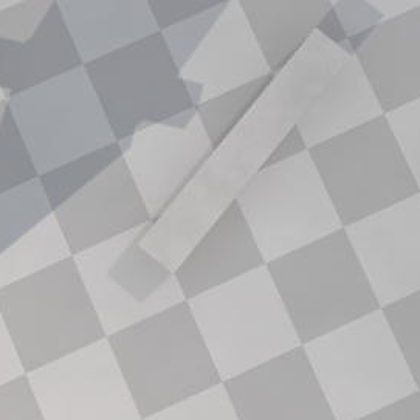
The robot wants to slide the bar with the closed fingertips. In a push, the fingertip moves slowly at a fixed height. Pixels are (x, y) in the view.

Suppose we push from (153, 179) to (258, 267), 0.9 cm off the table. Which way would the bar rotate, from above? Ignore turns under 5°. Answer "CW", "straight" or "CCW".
CCW
